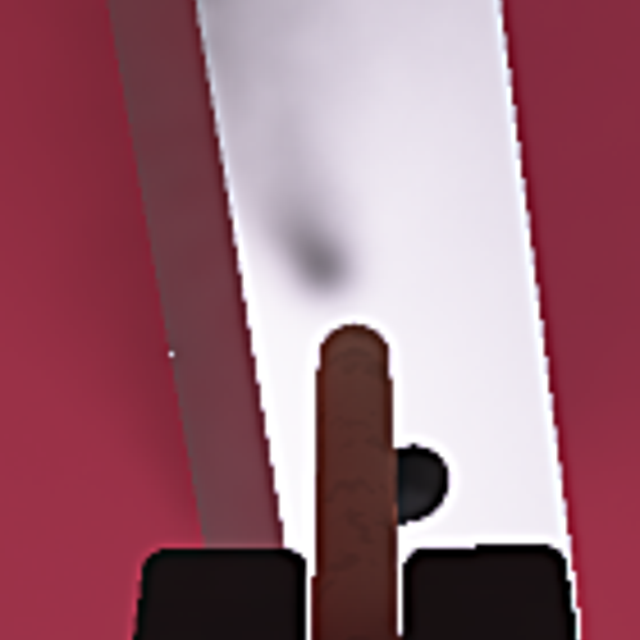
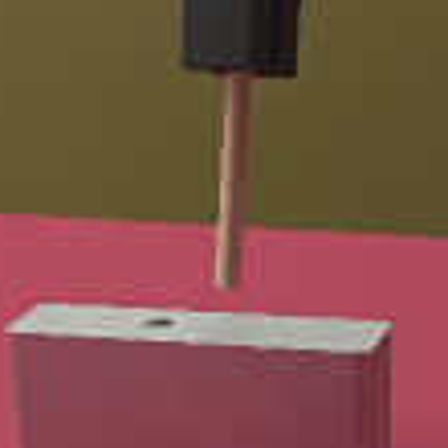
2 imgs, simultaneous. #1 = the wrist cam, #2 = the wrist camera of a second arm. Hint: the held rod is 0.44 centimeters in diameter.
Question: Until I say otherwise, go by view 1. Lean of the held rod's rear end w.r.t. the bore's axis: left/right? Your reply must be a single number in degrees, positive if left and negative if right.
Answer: +14
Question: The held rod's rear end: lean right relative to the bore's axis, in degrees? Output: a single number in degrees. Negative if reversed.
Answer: -14
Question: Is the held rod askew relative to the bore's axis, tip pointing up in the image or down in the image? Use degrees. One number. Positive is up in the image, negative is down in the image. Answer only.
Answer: 0
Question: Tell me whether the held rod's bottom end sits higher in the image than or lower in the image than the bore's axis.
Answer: Higher
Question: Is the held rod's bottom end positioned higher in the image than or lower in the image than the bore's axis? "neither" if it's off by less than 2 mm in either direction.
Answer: Higher
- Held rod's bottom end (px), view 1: (354, 357)
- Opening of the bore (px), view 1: (408, 484)
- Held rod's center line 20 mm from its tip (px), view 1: (355, 508)
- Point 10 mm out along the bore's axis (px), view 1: (450, 554)
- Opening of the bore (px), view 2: (158, 323)
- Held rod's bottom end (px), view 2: (227, 288)
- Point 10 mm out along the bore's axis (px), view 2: (155, 269)
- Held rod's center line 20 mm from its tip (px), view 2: (233, 175)
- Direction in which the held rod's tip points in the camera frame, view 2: [-0.05, 0.99, 0.15]
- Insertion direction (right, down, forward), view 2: [0.05, 0.93, 0.35]
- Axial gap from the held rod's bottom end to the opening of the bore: 6 mm
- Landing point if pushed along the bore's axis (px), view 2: (228, 321)
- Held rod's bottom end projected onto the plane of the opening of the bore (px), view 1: (330, 319)
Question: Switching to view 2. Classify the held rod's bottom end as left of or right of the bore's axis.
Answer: Right
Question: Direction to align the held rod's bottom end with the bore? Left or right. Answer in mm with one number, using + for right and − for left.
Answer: -13
